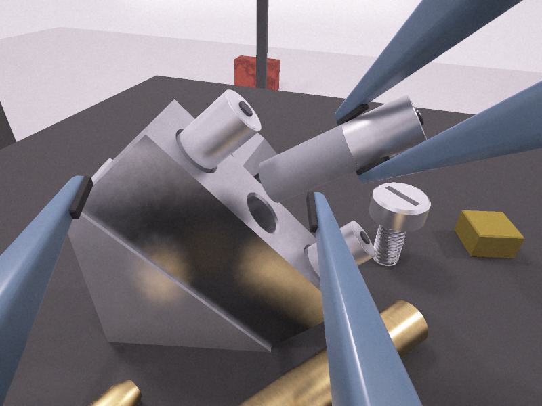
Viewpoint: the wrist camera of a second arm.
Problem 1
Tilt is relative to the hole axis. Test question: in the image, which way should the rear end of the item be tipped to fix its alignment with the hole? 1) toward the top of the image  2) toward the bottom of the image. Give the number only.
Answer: 1

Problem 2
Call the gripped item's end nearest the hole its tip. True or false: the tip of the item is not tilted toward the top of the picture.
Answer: False

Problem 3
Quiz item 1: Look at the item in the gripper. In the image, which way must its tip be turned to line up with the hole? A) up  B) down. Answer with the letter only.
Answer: B

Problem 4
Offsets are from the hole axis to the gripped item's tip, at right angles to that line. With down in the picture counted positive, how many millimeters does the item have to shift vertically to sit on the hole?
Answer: 10.2 mm

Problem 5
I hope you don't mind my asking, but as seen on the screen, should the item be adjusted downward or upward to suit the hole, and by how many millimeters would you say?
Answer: Downward, 10.2 mm

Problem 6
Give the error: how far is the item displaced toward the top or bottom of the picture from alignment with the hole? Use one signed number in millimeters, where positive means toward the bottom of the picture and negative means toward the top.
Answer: -10.2 mm
